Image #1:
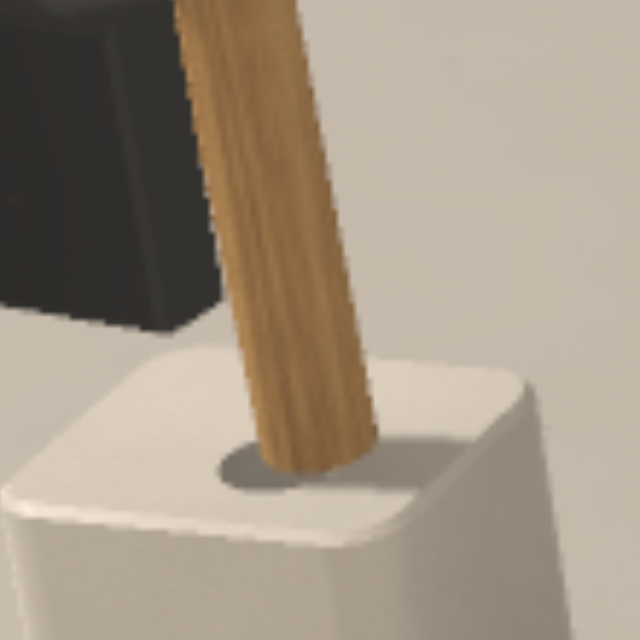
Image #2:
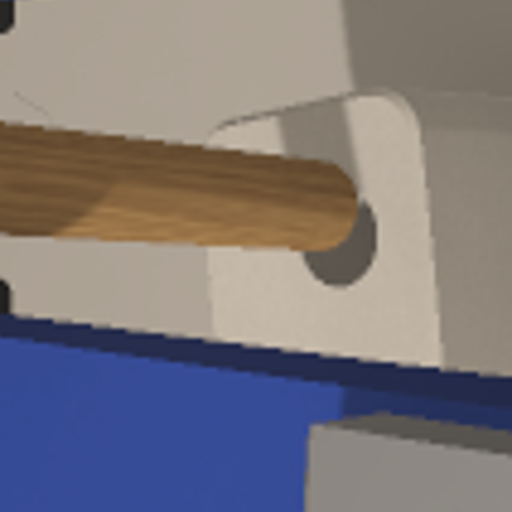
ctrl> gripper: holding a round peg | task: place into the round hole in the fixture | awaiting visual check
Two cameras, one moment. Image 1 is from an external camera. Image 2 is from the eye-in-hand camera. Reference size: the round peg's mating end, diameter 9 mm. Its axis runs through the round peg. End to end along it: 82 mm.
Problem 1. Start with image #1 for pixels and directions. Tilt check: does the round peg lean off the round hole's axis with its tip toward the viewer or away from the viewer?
Away
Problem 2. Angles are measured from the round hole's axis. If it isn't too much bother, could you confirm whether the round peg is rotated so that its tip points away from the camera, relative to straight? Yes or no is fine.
Yes
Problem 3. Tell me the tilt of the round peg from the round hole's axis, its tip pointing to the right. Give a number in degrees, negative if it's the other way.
1
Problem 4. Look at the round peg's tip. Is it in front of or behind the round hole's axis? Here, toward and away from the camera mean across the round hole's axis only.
In front
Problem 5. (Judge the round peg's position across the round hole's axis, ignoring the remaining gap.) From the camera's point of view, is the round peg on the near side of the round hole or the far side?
The near side.
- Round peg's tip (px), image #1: (319, 442)
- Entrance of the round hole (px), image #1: (283, 462)
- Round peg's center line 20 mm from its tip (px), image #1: (274, 213)
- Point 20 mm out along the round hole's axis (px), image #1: (242, 221)
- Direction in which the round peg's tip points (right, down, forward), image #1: [0.15, 0.83, 0.54]
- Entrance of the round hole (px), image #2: (337, 236)
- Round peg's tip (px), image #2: (320, 206)
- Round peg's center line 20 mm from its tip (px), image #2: (200, 195)
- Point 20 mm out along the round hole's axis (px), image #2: (203, 240)
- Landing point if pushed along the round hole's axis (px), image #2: (330, 206)
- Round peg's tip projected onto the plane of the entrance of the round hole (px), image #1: (322, 462)
